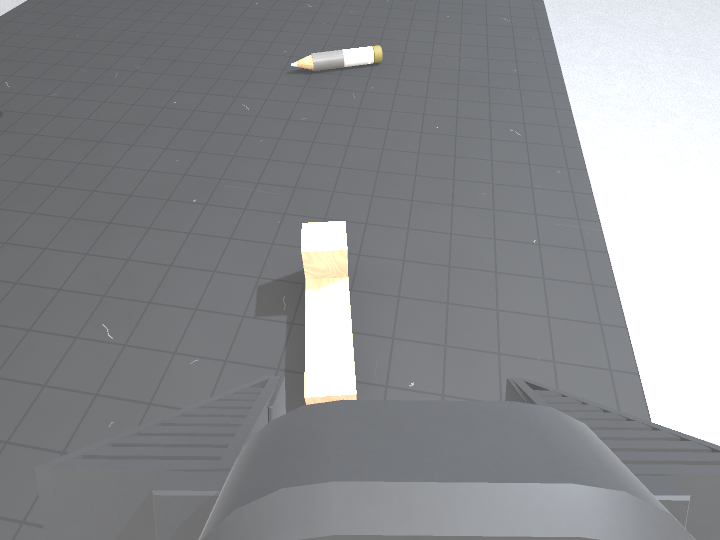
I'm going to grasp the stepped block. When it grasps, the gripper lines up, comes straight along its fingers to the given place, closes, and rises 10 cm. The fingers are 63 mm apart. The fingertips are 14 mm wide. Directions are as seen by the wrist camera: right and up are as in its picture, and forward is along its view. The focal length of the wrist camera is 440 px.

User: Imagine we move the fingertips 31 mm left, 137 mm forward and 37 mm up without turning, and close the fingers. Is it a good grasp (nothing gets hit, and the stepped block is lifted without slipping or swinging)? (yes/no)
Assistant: yes
